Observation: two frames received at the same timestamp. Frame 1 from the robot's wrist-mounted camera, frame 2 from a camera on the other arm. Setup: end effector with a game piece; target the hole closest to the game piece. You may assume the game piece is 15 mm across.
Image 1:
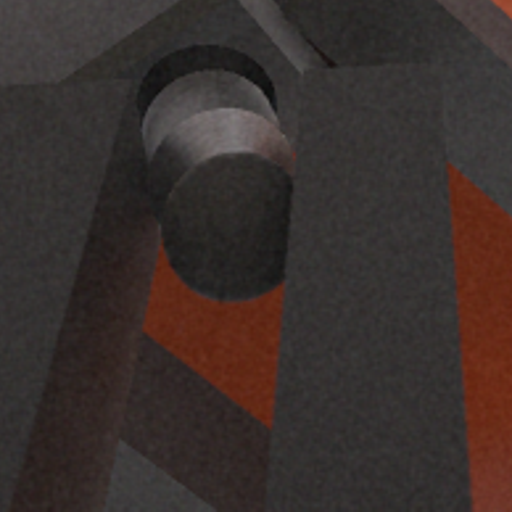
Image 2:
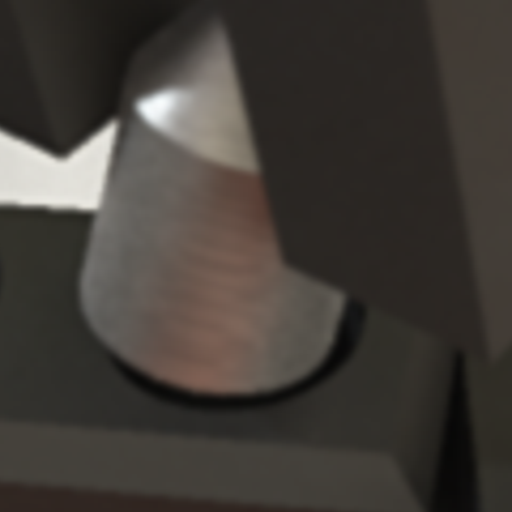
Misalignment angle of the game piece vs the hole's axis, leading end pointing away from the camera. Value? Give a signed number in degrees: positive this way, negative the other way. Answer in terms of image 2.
-2

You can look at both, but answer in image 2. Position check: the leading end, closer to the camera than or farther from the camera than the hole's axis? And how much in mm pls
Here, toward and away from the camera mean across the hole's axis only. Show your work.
Image 2: leading end at (206, 312), hole at (235, 318)
Image 1: leading end at (209, 133), hole at (207, 106)
Let g be the gap along the axis, d the offset away from image 2's camera, and s the offset to the right in image 2
s ≈ -1.6 mm
In image 2 it looks 0.5 mm out along the axis: 0.75 g + 0.66 d + 0.01 s = 0.5
In image 1 it looks 3.0 mm out along the axis: 0.51 g - 0.44 d - 0.73 s = 3.0
Solving: g = 2.2 mm, d = -1.7 mm
Answer: closer, 1.7 mm

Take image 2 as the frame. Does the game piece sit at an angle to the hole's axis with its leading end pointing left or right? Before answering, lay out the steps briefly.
Leading end at (206, 312)
10 mm back along its center line: (242, 174)
If it were straight, that would be at (192, 177)
The difference has a component of 49.9 px right
At about 17.95 px/mm, that's 49.9 / 17.95 = 2.8 mm
Its back end leans asin(2.8 / 10) = 16° that way, so its leading end points left
Answer: left
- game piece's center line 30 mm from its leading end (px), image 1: (239, 236)
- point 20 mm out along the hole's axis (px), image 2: (209, 41)
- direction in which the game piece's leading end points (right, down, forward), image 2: [-0.25, 0.84, 0.47]
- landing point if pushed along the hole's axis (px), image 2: (209, 339)
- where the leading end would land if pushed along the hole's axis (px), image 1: (209, 123)

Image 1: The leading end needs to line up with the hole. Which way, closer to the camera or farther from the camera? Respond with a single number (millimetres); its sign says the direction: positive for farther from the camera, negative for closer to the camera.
-2.2

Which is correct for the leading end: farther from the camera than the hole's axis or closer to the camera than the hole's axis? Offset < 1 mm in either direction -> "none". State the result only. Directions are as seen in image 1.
farther
